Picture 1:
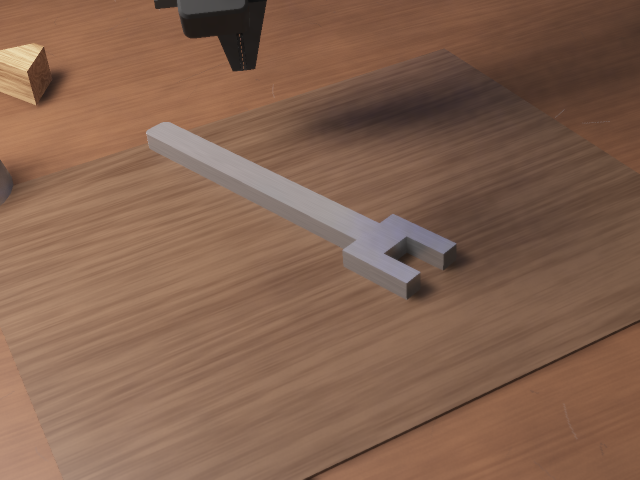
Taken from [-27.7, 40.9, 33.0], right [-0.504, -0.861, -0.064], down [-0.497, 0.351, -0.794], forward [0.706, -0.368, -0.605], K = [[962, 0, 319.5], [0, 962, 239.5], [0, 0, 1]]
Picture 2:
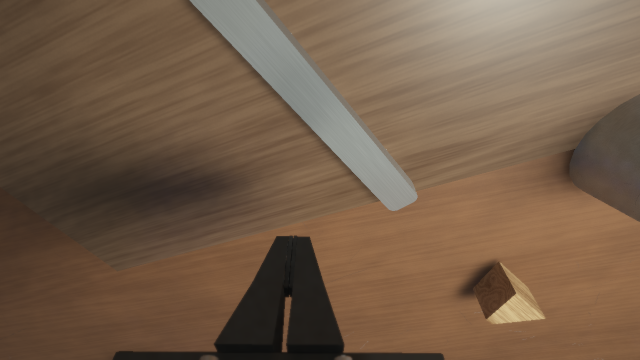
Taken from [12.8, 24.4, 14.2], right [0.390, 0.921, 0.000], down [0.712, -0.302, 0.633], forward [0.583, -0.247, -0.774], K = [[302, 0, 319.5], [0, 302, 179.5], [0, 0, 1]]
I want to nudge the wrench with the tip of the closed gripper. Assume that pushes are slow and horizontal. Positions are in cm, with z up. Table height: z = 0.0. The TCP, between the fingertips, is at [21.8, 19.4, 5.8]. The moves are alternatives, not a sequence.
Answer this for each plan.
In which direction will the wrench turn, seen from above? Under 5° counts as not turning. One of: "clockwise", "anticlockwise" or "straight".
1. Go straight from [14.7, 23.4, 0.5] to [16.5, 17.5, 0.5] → clockwise
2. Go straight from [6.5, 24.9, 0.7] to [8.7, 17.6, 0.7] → anticlockwise
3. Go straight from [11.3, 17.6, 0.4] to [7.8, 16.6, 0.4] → straight
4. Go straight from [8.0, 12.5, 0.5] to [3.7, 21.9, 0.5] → clockwise
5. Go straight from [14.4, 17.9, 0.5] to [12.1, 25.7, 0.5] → clockwise
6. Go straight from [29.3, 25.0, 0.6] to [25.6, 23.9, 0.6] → straight
